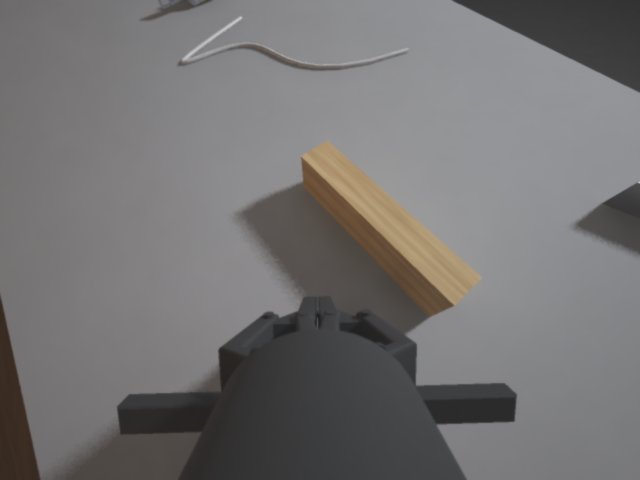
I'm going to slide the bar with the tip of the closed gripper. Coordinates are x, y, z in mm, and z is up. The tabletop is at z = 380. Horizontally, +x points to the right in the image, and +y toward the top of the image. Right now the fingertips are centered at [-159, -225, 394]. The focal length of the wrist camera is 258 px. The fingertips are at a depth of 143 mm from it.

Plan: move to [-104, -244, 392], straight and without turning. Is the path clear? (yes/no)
yes

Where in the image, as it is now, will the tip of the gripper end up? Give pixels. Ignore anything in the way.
[421, 353]

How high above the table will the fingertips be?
12 mm
